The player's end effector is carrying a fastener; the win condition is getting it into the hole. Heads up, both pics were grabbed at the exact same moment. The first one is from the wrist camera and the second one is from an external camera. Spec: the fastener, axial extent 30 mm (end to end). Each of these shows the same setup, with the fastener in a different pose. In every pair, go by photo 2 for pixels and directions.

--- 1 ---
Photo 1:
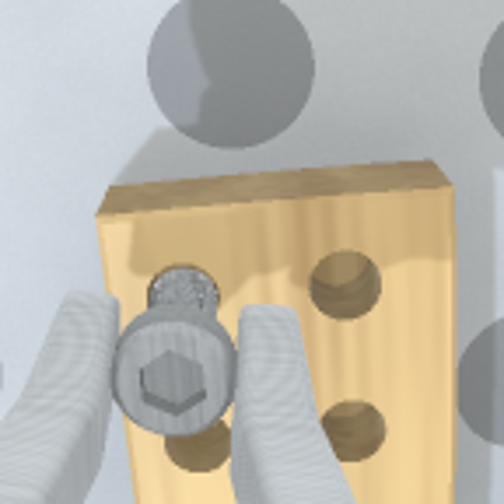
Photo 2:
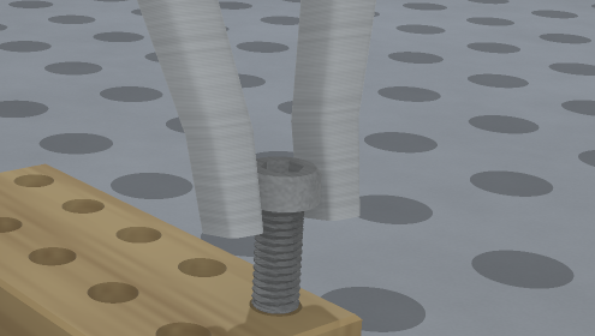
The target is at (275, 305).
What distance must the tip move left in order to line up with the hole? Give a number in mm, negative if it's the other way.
0

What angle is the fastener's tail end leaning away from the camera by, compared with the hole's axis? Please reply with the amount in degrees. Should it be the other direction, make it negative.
0

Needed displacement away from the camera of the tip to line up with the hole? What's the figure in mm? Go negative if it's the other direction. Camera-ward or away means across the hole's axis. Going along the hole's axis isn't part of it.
0

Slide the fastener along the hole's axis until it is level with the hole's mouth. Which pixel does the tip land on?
(275, 305)

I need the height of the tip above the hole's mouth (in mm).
0 mm

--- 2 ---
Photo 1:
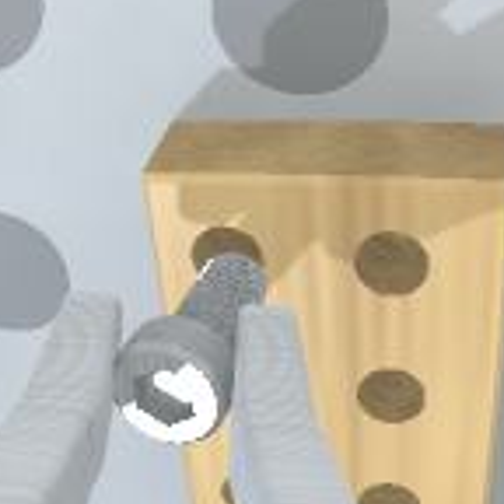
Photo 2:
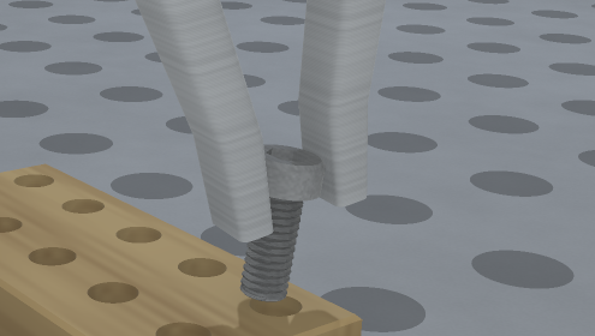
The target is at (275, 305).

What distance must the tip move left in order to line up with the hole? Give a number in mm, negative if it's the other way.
-3

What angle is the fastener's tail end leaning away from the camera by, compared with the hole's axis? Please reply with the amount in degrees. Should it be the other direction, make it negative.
+2

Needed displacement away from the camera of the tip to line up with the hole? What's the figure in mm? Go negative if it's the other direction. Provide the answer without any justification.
0

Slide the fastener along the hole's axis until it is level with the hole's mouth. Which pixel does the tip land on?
(262, 303)

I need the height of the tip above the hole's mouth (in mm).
2 mm

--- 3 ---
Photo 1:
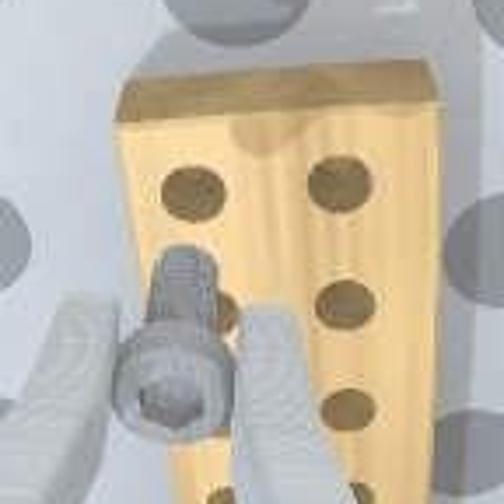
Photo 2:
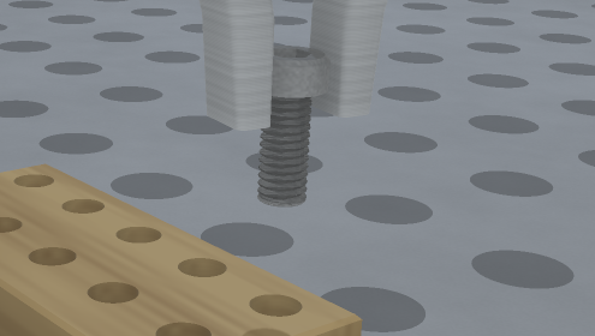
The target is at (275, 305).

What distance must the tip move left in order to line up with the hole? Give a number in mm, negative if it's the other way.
0

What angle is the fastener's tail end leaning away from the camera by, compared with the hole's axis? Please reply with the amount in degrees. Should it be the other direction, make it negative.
0

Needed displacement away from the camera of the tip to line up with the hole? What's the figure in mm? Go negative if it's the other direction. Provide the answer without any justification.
0

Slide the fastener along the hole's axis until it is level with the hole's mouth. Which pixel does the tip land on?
(275, 305)

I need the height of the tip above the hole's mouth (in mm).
23 mm

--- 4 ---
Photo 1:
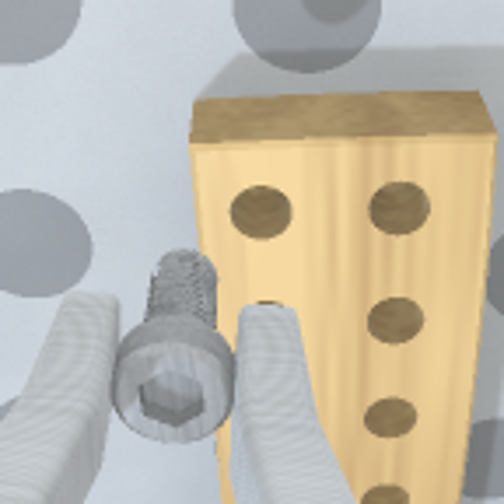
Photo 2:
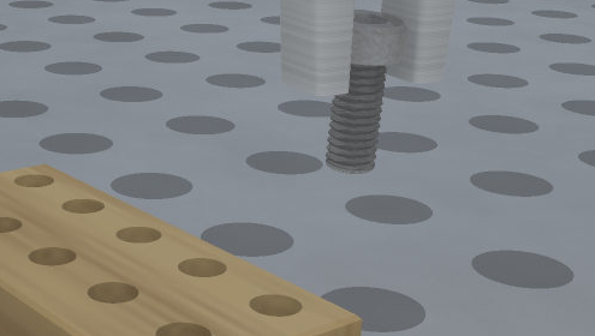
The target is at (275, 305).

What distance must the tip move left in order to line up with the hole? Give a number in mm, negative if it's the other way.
+13

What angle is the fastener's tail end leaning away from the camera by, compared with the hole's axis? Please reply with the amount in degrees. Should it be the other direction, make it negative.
-3

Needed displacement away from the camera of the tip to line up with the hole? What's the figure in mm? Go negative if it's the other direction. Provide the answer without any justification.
-2

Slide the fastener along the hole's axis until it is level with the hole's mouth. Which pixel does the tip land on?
(339, 305)

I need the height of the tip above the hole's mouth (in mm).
30 mm
